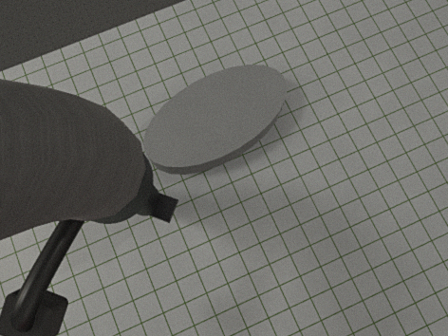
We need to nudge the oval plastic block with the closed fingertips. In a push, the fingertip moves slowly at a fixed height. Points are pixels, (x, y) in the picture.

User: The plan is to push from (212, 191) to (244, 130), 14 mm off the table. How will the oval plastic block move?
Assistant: It slides, and turns counterclockwise by about 15° (seen from above).

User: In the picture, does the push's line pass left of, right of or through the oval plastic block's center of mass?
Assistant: Right of it

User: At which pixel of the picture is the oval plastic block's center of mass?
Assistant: (216, 119)

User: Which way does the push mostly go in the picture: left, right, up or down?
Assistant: up
